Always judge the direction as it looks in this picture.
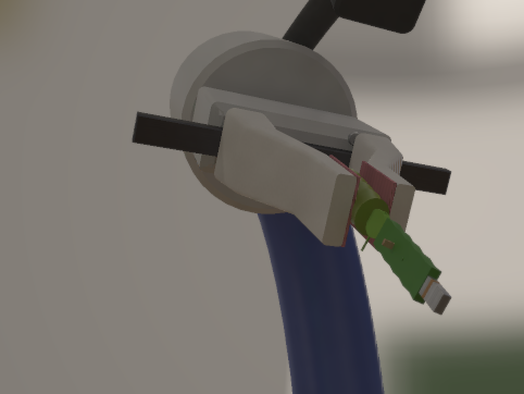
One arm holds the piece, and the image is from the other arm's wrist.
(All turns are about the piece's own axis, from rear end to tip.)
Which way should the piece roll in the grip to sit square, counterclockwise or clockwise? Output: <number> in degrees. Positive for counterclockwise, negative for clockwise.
+16
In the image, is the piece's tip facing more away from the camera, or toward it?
toward
